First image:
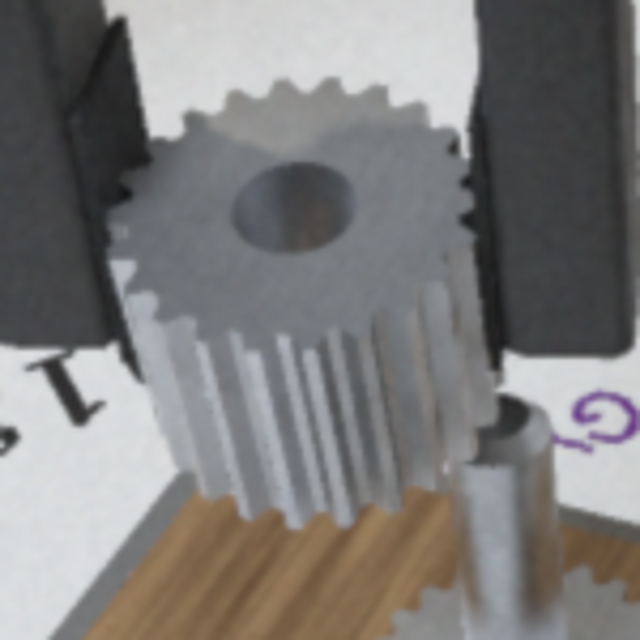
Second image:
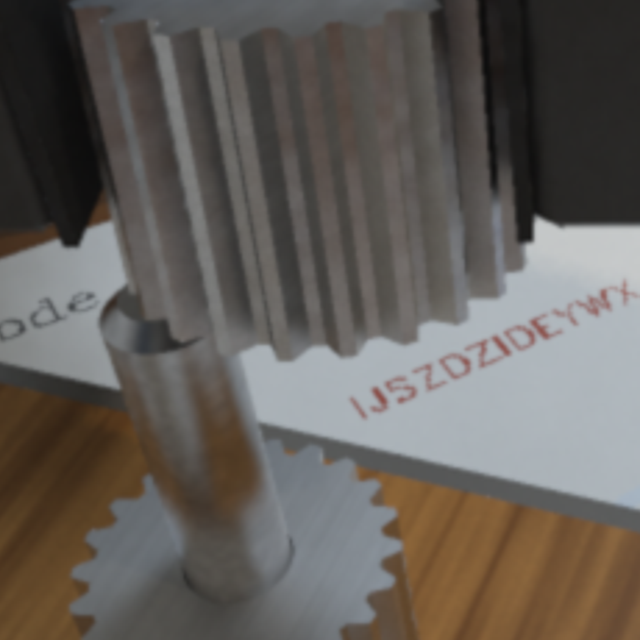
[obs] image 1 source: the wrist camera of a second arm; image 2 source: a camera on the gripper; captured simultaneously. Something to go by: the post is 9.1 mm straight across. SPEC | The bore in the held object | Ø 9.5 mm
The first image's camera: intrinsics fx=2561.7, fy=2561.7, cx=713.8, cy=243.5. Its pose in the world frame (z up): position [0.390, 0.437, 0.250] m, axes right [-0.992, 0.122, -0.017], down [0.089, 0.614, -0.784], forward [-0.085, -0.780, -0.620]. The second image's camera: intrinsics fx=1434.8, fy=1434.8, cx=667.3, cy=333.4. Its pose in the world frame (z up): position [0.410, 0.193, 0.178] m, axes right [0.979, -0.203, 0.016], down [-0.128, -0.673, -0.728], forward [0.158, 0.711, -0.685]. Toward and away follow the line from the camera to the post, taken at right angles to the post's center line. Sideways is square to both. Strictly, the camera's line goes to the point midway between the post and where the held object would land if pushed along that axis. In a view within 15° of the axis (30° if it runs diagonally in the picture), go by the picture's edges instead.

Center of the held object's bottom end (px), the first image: (331, 387)
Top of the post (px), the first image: (496, 415)
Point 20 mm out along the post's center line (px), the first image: (478, 225)
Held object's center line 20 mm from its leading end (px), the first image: (298, 223)
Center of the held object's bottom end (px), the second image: (334, 250)
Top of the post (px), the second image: (158, 295)
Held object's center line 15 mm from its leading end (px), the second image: (305, 55)
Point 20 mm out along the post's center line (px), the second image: (86, 61)
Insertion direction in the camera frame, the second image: [-0.02, 0.73, 0.68]
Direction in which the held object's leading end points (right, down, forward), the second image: [0.00, 0.83, 0.55]
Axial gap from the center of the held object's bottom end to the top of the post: 4 mm
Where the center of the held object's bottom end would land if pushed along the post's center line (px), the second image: (340, 286)
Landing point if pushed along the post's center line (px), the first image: (336, 418)

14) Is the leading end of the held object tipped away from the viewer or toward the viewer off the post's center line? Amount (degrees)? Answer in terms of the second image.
Toward, 9°

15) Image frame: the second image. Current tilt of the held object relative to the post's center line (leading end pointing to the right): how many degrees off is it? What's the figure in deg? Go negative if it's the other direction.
-3

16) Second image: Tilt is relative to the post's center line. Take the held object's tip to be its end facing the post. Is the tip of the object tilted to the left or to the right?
The tip is tilted to the left.

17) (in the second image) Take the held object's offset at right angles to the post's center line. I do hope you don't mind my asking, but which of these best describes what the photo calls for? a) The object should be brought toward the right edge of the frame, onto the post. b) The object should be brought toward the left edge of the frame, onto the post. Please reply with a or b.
b
